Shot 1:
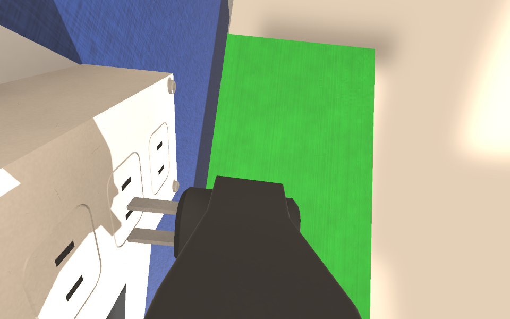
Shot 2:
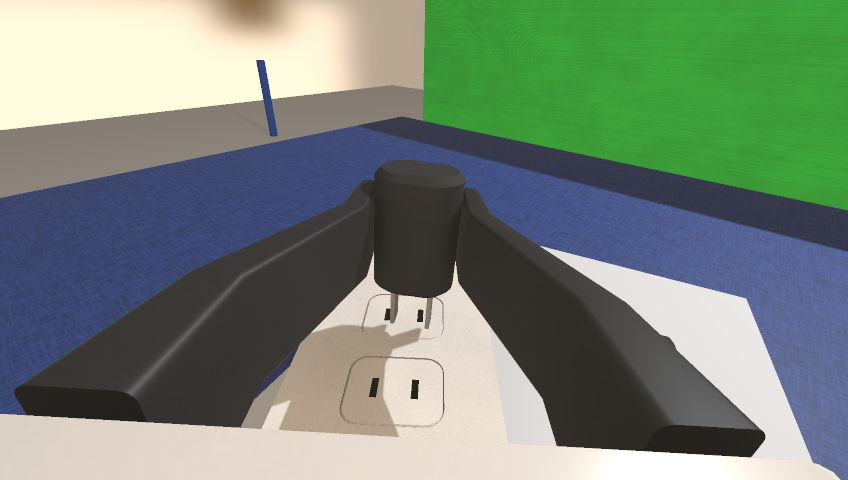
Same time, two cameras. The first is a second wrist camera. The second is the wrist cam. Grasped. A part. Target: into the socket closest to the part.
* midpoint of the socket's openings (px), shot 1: (128, 198)
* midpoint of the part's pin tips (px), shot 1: (130, 219)
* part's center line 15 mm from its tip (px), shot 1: (173, 223)
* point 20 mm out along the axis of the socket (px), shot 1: (182, 204)
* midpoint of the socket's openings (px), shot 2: (404, 314)
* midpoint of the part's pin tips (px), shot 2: (410, 321)
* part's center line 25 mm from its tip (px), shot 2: (414, 262)
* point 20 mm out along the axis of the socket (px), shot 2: (403, 273)
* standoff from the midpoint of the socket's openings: 3.8 mm
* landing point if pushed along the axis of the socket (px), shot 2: (410, 329)
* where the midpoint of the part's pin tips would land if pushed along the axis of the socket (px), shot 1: (119, 218)

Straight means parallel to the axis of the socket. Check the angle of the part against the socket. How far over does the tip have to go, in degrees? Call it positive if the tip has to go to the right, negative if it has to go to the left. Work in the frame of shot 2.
+3°

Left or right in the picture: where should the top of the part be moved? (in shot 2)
Left

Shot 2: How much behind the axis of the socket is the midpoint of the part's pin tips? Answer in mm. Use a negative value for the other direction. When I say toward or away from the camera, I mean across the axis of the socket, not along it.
-7.7

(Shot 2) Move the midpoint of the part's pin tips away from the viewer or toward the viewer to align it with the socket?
away

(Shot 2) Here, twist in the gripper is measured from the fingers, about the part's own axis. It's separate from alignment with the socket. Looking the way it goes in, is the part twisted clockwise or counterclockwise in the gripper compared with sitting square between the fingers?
It's twisted clockwise in the gripper.

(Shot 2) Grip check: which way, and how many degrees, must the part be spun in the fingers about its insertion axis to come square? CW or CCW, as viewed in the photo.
CCW 8°

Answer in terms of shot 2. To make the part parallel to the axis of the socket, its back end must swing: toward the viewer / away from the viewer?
toward

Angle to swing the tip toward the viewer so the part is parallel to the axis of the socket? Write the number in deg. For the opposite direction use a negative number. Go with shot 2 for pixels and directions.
-3

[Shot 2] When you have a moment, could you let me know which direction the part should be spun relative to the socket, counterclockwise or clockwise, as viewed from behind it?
Counterclockwise

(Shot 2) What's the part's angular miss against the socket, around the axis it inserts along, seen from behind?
6 degrees clockwise

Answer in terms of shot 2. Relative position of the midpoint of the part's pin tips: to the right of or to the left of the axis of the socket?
right
